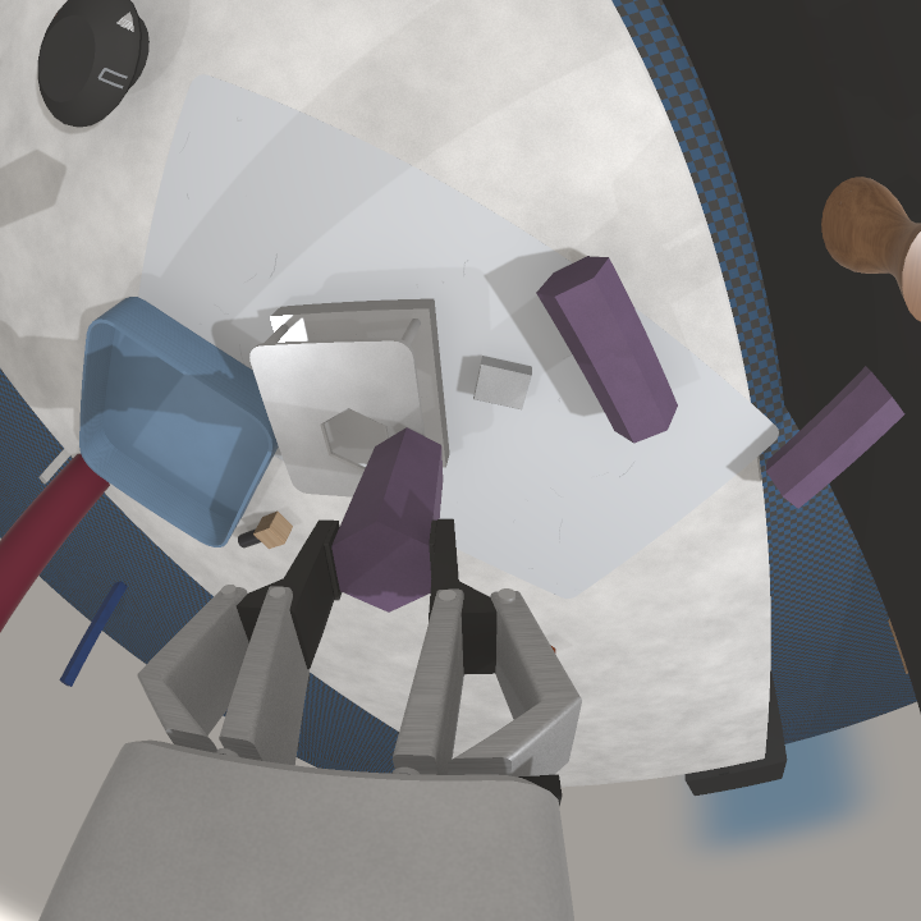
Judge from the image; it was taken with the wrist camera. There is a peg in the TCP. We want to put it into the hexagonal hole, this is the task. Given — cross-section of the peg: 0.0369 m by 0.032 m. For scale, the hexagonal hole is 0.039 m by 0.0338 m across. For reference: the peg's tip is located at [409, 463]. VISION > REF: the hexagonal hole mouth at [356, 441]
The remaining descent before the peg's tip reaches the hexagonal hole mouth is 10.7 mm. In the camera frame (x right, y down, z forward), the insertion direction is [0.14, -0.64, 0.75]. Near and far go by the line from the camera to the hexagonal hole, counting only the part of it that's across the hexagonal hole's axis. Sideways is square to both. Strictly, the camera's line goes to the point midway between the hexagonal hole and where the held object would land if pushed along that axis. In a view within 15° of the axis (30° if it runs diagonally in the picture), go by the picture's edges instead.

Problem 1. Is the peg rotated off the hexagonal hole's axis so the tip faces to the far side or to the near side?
far side

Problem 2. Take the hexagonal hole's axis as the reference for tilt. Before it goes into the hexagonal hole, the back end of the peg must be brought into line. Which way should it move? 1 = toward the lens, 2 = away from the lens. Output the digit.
2
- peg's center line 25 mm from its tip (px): [403, 486]
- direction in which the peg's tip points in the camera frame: [0.00, -0.39, 0.92]
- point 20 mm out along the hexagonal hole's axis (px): [344, 467]
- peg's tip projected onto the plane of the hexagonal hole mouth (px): [414, 449]
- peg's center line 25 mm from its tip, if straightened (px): [397, 499]
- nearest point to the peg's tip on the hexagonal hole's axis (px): [350, 455]
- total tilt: 19°
